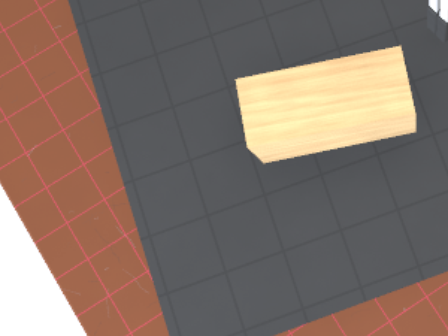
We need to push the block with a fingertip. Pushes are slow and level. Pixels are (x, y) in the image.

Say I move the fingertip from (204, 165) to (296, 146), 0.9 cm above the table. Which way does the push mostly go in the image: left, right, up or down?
right

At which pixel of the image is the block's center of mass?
(329, 106)

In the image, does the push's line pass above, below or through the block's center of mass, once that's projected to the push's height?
Below it

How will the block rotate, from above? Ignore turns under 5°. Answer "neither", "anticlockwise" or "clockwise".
anticlockwise
